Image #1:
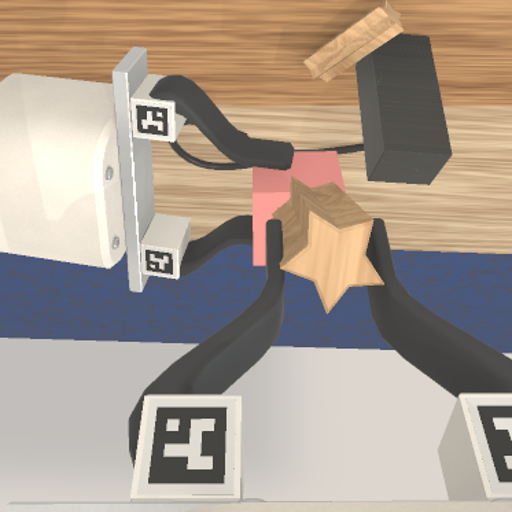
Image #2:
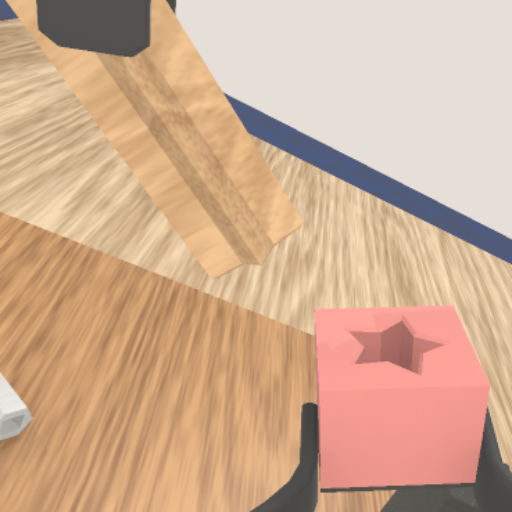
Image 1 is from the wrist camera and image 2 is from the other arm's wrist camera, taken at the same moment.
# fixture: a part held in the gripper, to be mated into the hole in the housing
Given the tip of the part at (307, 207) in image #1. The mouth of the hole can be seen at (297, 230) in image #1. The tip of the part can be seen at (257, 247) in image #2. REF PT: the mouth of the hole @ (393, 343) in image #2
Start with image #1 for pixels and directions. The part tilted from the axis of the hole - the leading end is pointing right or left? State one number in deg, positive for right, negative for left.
-3
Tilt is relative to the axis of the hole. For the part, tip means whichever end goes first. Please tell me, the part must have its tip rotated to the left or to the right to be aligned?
To the right.
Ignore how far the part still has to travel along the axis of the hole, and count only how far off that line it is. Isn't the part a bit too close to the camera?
Yes
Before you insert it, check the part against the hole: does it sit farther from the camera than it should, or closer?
Closer
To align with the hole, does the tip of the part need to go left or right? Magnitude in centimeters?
left, 0.43 cm
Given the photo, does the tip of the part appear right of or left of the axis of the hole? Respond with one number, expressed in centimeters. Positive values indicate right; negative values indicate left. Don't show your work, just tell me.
0.43
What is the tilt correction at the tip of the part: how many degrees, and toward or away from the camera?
28° toward the camera
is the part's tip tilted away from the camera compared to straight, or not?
yes
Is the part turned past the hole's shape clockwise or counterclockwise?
clockwise
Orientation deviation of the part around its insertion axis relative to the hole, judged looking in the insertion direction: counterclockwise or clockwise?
clockwise
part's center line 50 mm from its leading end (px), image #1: (325, 241)
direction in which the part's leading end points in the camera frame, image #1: [0.01, 0.00, 1.00]
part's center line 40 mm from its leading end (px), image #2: (138, 72)
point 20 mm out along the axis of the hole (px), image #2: (397, 264)
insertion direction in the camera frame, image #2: [0.01, 0.87, 0.49]
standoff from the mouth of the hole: 2.43 cm
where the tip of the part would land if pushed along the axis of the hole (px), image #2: (263, 345)
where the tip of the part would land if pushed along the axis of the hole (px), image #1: (302, 164)
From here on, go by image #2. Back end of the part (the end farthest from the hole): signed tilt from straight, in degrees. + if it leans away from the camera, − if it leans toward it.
-2°
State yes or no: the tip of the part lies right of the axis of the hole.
no
